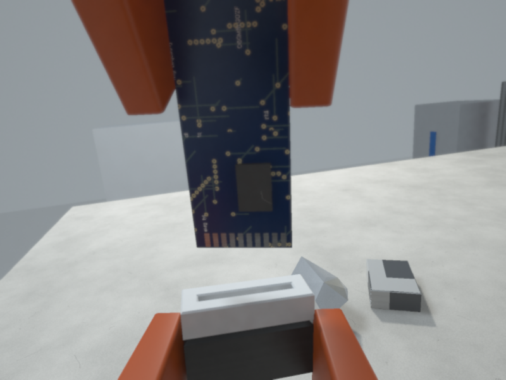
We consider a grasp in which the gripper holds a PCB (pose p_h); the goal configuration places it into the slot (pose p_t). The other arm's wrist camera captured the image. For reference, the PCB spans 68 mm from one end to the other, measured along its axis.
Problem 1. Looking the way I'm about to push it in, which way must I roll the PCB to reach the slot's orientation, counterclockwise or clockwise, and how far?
Counterclockwise, 17°.

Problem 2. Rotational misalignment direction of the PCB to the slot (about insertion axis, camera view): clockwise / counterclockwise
clockwise

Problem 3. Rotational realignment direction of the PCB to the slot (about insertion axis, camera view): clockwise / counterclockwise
counterclockwise

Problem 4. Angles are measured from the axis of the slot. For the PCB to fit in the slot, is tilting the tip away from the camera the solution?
No

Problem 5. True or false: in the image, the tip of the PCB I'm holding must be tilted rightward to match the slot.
False

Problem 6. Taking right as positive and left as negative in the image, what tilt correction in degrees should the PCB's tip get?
-2°

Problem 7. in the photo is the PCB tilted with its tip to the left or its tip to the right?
right
